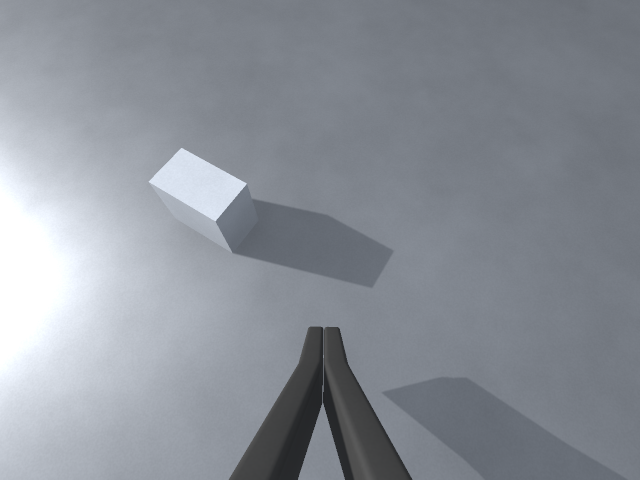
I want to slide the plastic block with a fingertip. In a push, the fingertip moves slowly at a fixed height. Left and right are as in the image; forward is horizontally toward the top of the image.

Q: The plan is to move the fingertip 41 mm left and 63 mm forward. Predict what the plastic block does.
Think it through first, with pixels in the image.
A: The push goes from [323, 347] to [228, 199].
In the image, it goes mostly up.
The center of mass is at [208, 202]. Projected to the push's height, it's at [205, 197].
The push's line passes right of the center of mass.
Pushing up, right of the center of mass, turns it counterclockwise.
Answer: It slides, and turns counterclockwise by about 25° (seen from above).

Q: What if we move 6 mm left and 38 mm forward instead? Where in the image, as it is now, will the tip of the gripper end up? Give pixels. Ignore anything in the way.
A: [307, 251]

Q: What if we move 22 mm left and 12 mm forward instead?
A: [264, 314]
